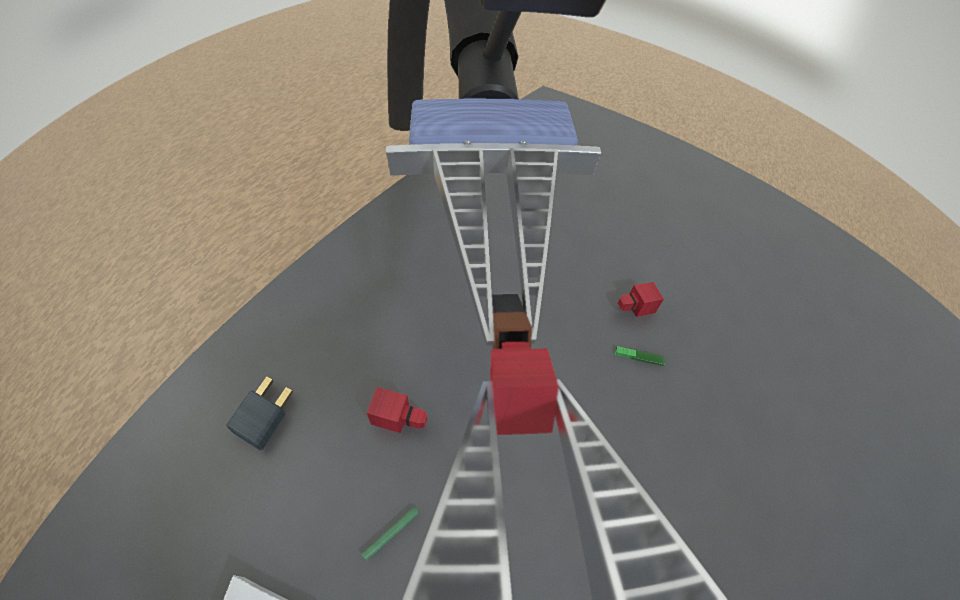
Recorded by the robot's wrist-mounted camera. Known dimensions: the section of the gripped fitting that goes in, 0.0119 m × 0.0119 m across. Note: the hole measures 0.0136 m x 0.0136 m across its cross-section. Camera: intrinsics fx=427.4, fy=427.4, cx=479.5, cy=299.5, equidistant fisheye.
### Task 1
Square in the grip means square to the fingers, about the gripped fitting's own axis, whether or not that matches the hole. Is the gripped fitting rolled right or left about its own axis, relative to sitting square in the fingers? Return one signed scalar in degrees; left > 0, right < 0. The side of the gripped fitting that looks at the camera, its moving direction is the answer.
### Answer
0
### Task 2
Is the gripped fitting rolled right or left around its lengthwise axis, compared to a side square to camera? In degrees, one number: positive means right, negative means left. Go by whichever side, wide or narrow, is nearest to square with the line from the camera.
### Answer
11
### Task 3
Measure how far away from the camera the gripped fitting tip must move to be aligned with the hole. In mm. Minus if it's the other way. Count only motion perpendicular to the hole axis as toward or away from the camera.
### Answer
-1.5
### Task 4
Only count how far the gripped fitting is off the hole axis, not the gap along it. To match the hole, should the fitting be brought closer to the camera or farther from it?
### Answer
Closer
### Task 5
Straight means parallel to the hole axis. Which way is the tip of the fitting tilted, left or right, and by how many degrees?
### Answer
Right, 4 degrees
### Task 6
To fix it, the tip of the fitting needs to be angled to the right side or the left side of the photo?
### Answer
It needs to be angled to the left side.
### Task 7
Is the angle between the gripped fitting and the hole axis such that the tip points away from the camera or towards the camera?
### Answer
Towards
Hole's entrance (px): [513, 344]
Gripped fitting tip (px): [514, 349]
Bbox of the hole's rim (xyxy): [498, 330, 528, 358]
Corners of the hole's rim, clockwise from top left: [498, 331], [528, 330], [527, 357], [498, 358]
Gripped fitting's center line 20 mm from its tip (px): [518, 375]
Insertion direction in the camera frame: [-0.06, -0.35, 0.94]
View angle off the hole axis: 27°
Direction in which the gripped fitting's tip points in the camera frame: [-0.03, -0.44, 0.90]
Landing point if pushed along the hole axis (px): [513, 347]
